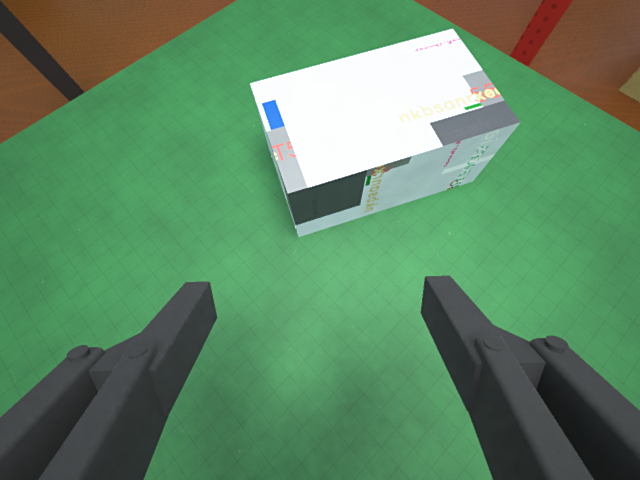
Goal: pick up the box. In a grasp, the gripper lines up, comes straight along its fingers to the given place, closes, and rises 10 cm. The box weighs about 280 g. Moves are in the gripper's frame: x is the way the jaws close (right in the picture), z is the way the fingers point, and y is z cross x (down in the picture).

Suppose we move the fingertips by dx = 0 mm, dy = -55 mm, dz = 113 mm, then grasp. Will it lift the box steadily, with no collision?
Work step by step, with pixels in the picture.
Open fingertips: (256, 125) and (378, 121)
Their height above the table: 82 mm
Way in: clear.
Between the pads: nothing. They close 5 mm short of it.
Answer: No

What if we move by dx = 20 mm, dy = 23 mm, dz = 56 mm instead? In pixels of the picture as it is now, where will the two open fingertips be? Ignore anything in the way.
(287, 276) and (425, 272)
